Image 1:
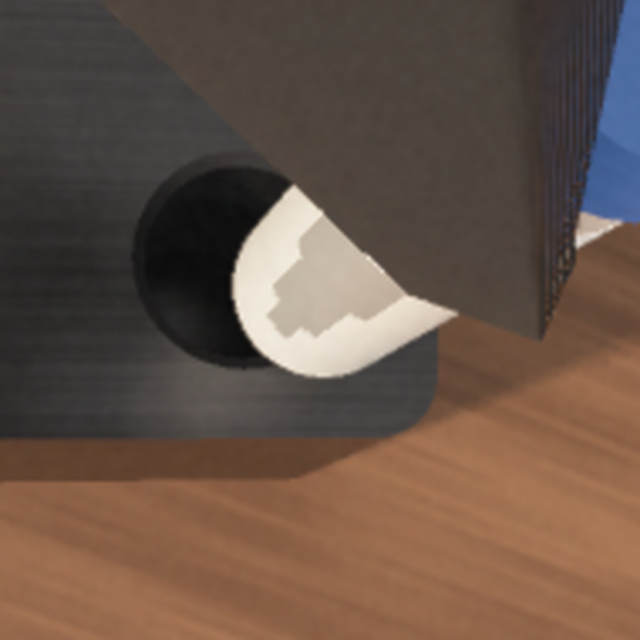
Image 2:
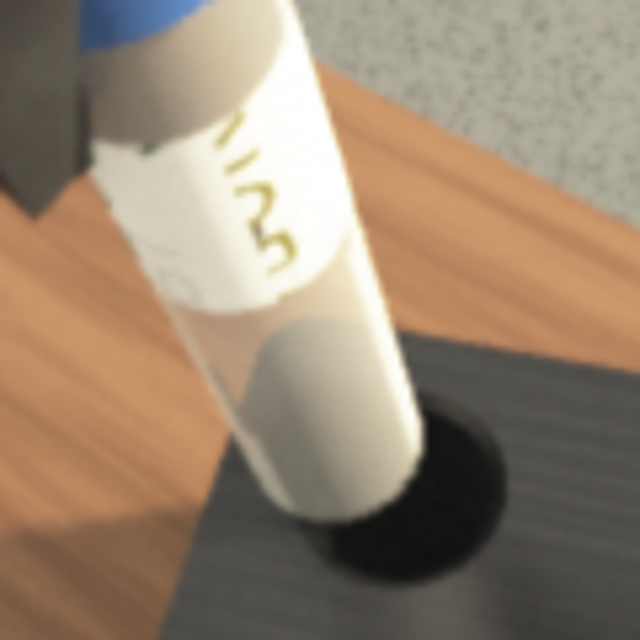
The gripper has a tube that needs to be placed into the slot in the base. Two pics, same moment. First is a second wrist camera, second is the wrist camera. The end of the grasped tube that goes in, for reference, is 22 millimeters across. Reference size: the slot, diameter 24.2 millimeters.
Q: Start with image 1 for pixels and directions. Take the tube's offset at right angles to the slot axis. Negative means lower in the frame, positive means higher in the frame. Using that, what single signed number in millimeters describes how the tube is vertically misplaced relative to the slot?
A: -3 mm
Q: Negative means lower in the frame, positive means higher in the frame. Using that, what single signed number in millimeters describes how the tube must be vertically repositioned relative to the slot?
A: +3 mm
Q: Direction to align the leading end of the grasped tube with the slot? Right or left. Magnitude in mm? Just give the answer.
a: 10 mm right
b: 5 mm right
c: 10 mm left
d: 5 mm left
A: c
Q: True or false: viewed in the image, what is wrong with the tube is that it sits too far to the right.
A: True
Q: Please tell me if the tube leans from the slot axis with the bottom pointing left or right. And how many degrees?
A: left, 1 degree
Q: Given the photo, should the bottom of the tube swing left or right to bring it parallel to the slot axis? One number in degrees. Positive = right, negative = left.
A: 1
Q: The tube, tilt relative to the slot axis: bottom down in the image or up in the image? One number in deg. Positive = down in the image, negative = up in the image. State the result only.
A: 0
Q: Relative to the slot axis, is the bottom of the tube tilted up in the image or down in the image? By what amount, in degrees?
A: 0 degrees
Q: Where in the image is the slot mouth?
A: (243, 258)
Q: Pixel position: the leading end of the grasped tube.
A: (320, 289)
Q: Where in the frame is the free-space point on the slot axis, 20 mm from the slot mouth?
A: (273, 221)
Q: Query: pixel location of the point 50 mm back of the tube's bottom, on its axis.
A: (434, 197)
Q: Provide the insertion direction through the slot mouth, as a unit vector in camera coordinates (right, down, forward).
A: [-0.35, 0.02, 0.94]
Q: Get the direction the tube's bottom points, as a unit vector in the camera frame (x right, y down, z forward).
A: [-0.36, 0.02, 0.93]
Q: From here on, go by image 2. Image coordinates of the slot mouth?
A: (398, 487)
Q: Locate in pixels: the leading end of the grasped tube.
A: (336, 446)
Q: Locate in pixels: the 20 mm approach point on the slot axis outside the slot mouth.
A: (375, 422)
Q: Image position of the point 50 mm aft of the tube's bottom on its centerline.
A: (251, 246)
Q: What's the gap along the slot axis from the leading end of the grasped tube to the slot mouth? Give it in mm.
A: 0 mm
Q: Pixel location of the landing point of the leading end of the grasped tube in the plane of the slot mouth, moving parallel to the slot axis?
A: (337, 446)
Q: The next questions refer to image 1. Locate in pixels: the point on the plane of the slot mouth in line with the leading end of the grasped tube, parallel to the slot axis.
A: (320, 290)
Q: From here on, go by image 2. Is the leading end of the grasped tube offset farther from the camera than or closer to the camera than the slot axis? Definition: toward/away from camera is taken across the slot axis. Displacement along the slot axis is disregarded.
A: farther
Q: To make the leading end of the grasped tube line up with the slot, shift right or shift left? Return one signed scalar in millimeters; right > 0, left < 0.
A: 6
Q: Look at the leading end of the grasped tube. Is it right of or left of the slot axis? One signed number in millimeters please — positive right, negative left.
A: -6
